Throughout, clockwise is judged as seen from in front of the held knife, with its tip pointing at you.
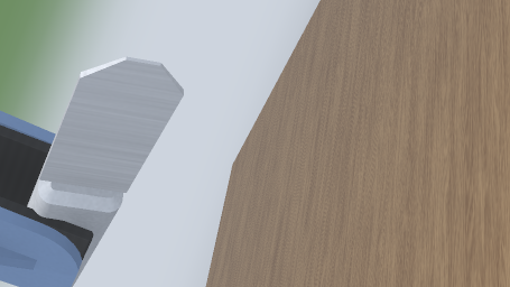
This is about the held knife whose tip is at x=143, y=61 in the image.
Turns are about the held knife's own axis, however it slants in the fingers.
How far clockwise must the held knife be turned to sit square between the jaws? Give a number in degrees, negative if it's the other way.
+13
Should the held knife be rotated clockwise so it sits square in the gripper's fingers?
Yes
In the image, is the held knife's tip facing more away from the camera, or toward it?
Toward
